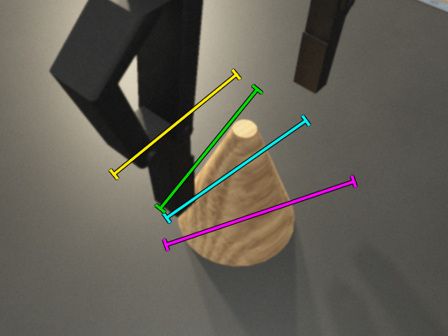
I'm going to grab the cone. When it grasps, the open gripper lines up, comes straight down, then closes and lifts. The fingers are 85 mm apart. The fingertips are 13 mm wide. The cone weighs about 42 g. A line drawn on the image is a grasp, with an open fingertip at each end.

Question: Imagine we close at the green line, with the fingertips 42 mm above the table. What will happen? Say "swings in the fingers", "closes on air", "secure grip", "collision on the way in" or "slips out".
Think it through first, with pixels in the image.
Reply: Open fingertips: (160, 208) and (257, 89)
Way in: clear.
The fingers overlap it by 9 mm from their tips.
They meet a corner or a slope.
That's too steep for friction to hold.
Answer: slips out
